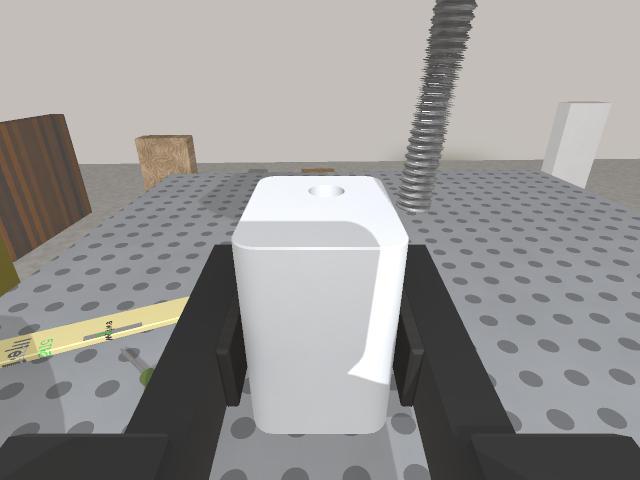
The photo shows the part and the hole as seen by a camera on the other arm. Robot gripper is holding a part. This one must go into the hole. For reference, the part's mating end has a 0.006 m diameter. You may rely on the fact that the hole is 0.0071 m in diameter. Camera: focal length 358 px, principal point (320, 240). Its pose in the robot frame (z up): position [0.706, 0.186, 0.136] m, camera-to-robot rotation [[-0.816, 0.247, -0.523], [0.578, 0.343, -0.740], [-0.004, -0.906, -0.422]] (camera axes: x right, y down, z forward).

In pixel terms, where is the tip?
(412, 207)
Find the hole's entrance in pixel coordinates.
(326, 190)
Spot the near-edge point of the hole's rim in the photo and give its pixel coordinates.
(324, 197)
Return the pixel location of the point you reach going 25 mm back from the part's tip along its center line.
(447, 42)
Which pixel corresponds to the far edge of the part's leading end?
(410, 202)
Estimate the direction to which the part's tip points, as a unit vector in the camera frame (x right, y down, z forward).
[-0.09, 0.91, 0.41]
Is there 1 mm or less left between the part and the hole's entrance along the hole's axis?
Yes
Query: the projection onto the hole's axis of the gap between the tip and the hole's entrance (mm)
0.4 mm
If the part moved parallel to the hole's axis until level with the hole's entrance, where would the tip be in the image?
(412, 209)
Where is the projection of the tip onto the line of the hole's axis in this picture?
(326, 188)
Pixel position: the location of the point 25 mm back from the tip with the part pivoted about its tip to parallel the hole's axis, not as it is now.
(433, 41)
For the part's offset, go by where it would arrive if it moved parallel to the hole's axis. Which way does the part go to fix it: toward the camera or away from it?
Away from the camera, 7.6 mm.
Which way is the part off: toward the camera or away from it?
Toward the camera, 7.6 mm.
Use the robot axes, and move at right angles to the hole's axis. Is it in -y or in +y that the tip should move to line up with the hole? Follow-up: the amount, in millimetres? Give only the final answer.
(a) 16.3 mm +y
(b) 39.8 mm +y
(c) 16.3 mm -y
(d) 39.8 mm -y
c
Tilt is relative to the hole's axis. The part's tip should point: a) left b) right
b
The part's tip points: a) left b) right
a
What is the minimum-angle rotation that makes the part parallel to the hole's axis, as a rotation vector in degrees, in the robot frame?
[1, 6, 0]
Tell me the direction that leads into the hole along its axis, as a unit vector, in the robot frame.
[-0.02, -0.04, -1.00]
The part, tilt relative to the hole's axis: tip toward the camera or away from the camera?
Toward
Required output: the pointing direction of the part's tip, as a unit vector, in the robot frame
[0.09, -0.05, -1.00]
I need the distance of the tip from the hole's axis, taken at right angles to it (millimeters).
17.5 mm
